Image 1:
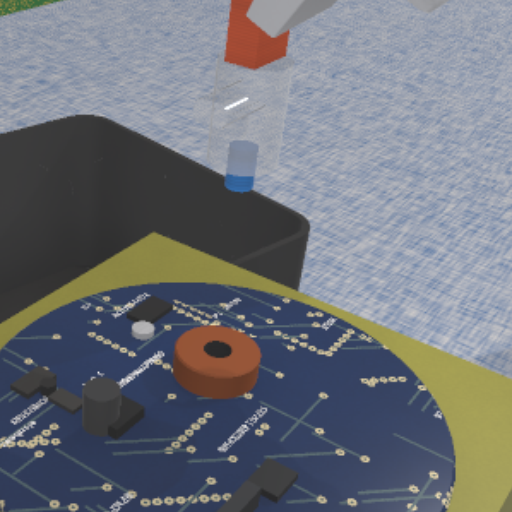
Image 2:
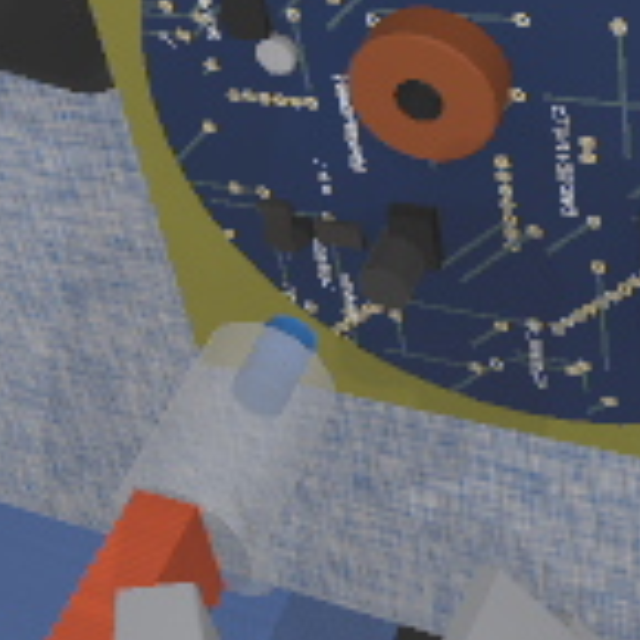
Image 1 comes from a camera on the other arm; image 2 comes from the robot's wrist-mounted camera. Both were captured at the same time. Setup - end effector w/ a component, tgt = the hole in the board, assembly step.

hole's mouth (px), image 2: [418, 100]
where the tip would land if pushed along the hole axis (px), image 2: [418, 102]
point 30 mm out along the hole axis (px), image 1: [234, 222]
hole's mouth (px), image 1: [217, 349]
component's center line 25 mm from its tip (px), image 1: [256, 51]
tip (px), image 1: [238, 186]

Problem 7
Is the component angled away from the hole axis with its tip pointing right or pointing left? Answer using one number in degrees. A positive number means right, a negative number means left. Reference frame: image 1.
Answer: 0
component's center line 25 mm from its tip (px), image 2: [173, 550]
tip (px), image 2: [291, 334]
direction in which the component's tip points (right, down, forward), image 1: [-0.06, 0.82, 0.57]
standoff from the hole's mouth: 0.0376 m
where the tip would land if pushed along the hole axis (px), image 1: [217, 349]

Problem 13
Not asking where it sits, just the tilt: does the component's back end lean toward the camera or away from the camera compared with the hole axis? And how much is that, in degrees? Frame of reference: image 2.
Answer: 0°

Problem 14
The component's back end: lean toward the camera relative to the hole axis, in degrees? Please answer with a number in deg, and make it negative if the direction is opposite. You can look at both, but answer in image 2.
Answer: 0
